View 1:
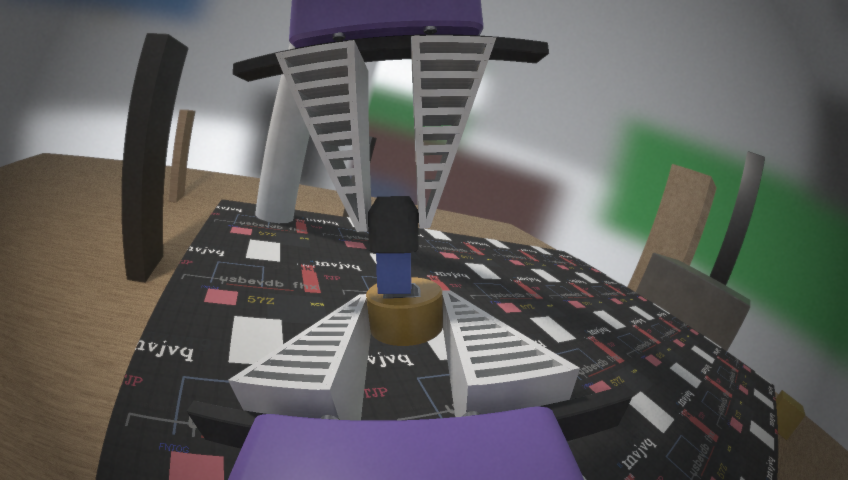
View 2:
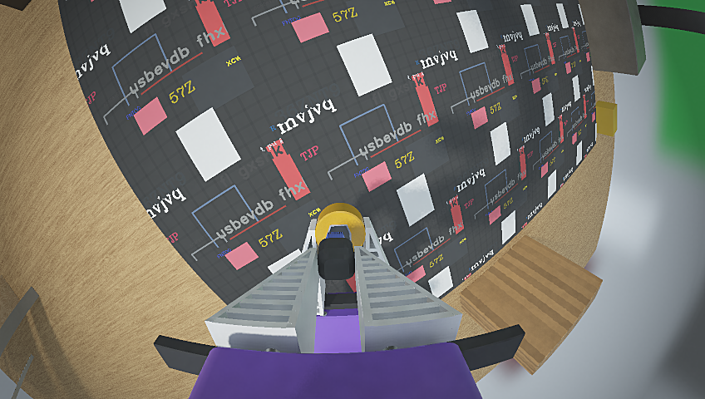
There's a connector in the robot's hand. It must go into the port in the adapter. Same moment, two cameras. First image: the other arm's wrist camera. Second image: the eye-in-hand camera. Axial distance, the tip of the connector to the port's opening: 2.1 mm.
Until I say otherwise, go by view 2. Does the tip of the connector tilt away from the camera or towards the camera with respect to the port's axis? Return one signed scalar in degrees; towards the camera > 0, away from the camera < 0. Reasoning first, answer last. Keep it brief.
If it were straight, the connector would be seen about 26° from end-on
It's seen about 22° from end-on
Its back end leans 26 - 22 = 4° towards the camera, so its tip points away from the camera
=> -4
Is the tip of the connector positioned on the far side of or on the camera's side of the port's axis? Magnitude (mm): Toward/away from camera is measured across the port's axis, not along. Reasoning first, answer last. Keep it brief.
View 2: tip at (335, 241), port at (339, 236)
View 1: tip at (395, 288), port at (402, 290)
Let g be the gap along the axis, d the offset away from view 2's camera, and s the offset to the right in view 2
s ≈ -2.4 mm
In view 2 it looks 3.8 mm out along the axis: 0.43 g + 0.9 d + 0.02 s = 3.8
In view 1 it looks 0.8 mm out along the axis: 0.92 g - 0.38 d - 0.05 s = 0.8
Solving: g = 2.1 mm, d = 3.3 mm
=> far side, 3.3 mm
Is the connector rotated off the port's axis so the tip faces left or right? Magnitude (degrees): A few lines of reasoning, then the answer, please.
Tip at (335, 241)
30 mm back along its center line: (336, 262)
If it were straight, that would be at (334, 266)
The difference has a component of 1.9 px right
At about 1.85 px/mm, that's 1.9 / 1.85 = 1.0 mm
Its back end leans asin(1.0 / 30) = 2° that way, so its tip points left
=> left, 2°
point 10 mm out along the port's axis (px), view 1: (400, 268)
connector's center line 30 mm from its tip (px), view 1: (393, 217)
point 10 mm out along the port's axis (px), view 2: (339, 243)
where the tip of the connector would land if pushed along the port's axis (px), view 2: (335, 240)
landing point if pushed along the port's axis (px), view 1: (395, 293)
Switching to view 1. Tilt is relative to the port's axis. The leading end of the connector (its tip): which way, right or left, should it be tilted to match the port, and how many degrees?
Right, 3°
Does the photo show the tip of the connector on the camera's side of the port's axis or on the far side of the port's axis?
camera's side
